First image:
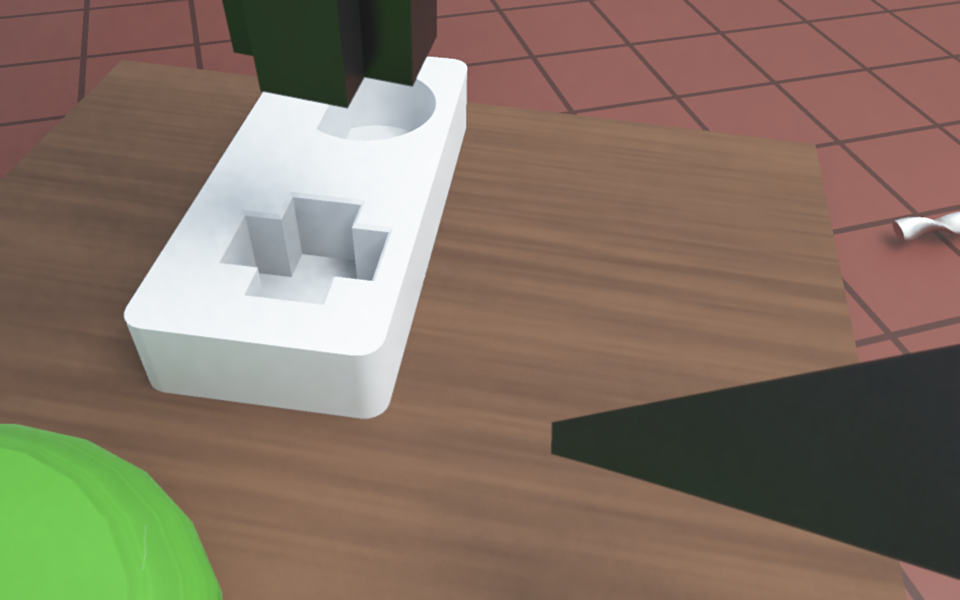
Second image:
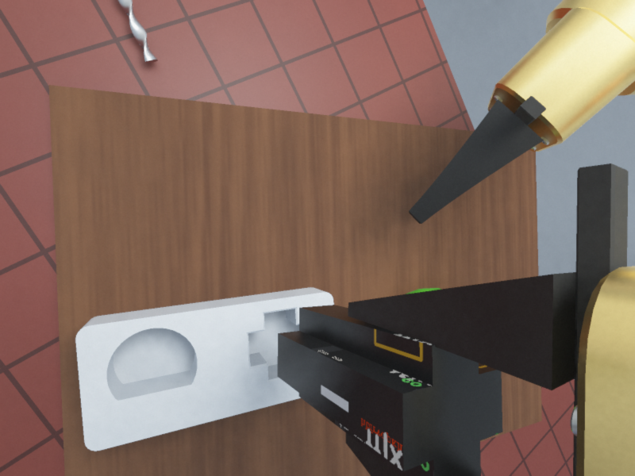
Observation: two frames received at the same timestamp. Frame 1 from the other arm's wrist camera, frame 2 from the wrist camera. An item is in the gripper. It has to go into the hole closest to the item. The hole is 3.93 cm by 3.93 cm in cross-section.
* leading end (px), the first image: x=337, y=44
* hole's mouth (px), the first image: x=305, y=244
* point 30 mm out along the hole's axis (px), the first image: x=289, y=145
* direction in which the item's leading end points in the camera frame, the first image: [-0.04, 0.61, 0.79]
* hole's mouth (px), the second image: x=282, y=344
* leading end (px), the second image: x=317, y=349
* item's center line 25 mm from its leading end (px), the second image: x=349, y=364
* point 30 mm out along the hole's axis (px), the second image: x=299, y=360
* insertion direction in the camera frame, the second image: [-0.38, 0.00, 0.92]
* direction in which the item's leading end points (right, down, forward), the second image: [-0.49, 0.04, 0.87]
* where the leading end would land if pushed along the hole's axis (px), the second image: x=280, y=321
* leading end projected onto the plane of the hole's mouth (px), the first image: x=357, y=249
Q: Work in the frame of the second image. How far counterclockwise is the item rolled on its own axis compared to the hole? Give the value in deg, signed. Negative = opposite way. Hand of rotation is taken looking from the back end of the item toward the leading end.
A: -5.4
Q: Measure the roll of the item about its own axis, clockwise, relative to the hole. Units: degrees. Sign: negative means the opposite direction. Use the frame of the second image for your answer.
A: 5.4
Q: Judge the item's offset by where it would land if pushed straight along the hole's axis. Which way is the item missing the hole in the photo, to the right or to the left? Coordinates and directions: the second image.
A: It's missing it to the left.
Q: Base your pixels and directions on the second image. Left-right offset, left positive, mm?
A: 1 mm
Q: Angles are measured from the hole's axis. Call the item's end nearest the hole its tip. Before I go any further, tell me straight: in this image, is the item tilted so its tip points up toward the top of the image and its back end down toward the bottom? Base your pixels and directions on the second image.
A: No
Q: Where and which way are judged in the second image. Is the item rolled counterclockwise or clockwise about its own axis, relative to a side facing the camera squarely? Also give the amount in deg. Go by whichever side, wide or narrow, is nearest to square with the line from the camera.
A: 27.9° counterclockwise
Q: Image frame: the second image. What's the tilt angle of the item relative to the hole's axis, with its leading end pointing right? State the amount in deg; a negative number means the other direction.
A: -7.0
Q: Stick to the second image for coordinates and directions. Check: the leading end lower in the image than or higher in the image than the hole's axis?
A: higher
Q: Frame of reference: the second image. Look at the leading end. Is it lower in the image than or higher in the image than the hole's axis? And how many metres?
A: 0.014 m higher
